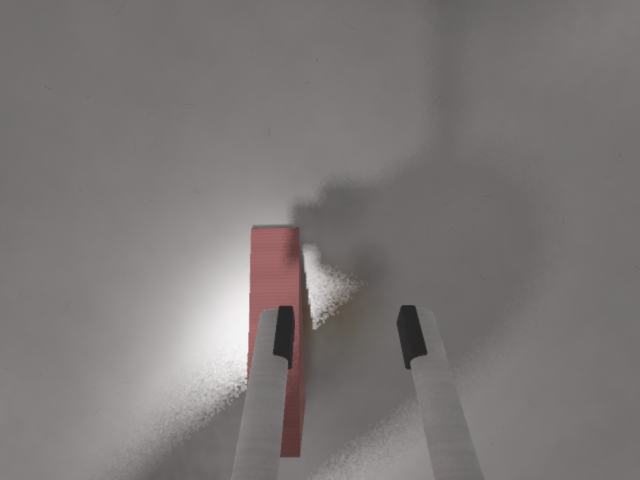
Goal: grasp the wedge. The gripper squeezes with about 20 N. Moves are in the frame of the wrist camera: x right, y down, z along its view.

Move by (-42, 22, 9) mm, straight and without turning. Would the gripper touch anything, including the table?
No
